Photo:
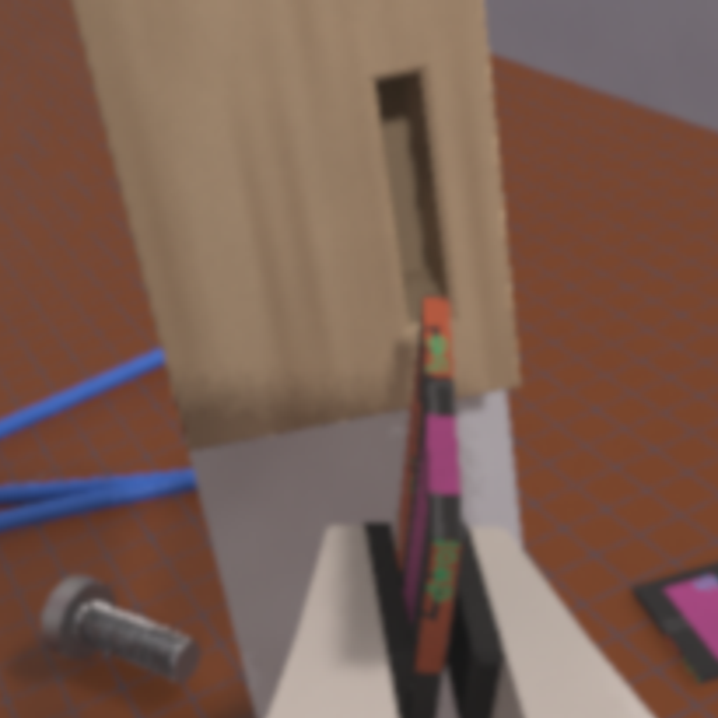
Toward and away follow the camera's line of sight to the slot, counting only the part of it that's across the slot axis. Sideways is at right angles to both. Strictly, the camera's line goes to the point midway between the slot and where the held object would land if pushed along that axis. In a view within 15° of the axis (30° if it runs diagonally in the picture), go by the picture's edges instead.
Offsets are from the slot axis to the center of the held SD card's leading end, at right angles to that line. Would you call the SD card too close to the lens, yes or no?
No
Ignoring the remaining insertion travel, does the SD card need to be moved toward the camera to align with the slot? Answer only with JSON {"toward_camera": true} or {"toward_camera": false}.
{"toward_camera": true}
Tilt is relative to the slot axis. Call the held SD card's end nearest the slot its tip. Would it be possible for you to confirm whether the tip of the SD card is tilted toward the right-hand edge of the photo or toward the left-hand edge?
It is tilted toward the right-hand edge.
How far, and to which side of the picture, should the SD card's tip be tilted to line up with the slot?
10° to the left
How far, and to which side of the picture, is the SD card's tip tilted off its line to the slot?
10° to the right
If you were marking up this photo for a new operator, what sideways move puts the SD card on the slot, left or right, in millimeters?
Right, 6.6 mm
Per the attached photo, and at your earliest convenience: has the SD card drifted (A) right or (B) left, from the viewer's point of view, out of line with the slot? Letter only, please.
B
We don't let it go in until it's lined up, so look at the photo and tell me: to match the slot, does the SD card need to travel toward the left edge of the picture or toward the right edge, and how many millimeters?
Toward the right edge, 6.6 mm
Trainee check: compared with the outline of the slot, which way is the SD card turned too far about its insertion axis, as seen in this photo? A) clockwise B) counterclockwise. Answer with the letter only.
A
